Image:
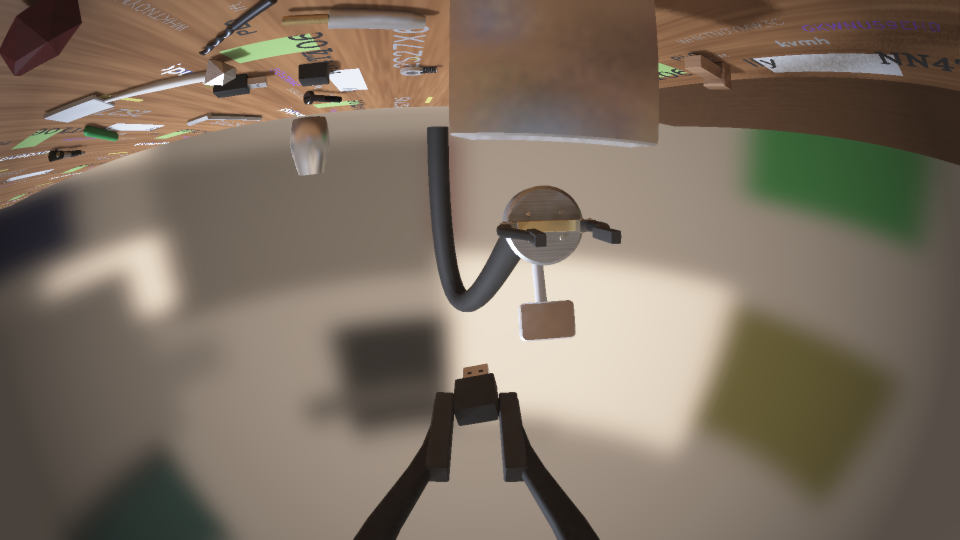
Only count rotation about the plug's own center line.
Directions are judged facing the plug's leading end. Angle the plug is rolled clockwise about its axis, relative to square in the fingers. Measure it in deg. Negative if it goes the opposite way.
13
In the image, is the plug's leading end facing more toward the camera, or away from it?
Away
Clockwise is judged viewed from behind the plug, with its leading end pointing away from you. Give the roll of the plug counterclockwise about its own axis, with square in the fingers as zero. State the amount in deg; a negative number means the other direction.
13
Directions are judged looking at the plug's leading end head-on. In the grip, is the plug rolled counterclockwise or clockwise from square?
Clockwise
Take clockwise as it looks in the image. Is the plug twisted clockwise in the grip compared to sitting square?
No
